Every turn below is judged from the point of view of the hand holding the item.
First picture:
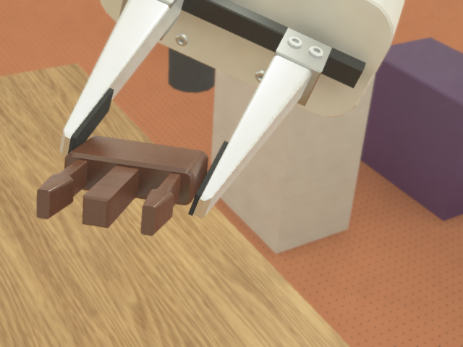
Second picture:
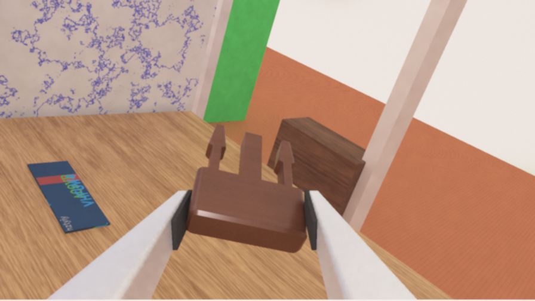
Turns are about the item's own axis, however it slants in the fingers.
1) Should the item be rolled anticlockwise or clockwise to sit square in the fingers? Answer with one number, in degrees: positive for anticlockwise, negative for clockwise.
17

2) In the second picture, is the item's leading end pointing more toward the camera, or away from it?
Away

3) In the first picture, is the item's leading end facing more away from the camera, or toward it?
Toward

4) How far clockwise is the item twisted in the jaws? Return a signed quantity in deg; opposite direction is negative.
17
